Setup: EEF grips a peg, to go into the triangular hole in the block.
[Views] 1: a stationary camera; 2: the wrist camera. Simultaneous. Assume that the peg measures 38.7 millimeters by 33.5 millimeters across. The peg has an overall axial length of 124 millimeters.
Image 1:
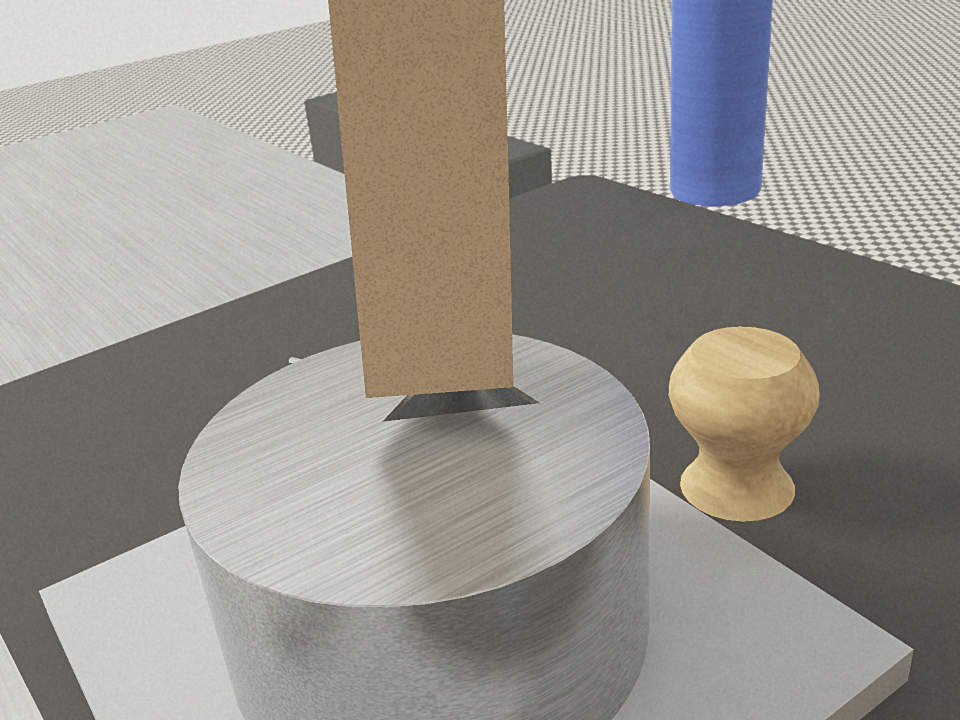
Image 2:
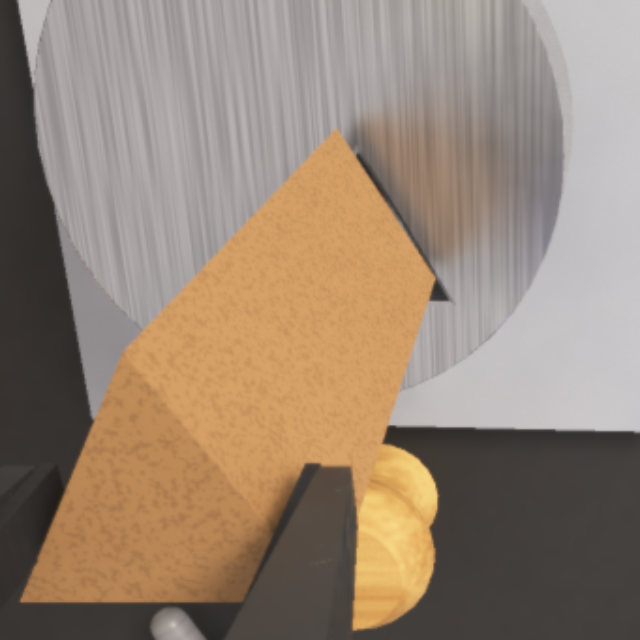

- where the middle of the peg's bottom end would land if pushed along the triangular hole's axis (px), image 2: (354, 223)
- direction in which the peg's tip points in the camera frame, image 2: [0.00, -0.47, 0.88]
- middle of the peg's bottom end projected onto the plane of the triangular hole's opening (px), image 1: (440, 400)
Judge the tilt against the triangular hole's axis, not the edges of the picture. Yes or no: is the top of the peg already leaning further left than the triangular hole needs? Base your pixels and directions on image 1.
no
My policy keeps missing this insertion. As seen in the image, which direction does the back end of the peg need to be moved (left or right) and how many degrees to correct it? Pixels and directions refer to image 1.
Left, 2.9 degrees
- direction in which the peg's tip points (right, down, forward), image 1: [0.04, 0.91, 0.42]
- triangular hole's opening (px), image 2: (363, 253)
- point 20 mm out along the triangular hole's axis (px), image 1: (451, 325)
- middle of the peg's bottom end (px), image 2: (346, 230)
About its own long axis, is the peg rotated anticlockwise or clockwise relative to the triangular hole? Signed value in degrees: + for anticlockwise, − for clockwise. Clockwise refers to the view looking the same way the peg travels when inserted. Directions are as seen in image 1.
+0.5
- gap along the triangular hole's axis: 8.4 mm
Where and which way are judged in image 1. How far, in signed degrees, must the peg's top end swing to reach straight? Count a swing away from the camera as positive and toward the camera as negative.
-4.2°
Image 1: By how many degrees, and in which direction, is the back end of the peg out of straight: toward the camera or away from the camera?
4.2°, away from the camera
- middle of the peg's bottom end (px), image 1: (437, 373)
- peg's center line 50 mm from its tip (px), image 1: (426, 194)
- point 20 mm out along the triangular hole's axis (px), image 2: (344, 273)
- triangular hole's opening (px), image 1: (458, 388)
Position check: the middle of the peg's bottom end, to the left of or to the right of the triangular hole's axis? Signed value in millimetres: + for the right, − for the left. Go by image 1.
-5.2
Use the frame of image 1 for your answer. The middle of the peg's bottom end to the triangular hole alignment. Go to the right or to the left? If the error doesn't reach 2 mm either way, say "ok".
right
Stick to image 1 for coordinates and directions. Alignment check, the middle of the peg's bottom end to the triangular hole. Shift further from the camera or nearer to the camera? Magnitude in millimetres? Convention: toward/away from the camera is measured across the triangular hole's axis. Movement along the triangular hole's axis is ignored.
further, 4.9 mm
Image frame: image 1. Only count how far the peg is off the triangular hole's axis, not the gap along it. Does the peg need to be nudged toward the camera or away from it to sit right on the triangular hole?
Away from it
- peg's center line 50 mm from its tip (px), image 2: (296, 308)
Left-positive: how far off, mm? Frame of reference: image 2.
1.6 mm
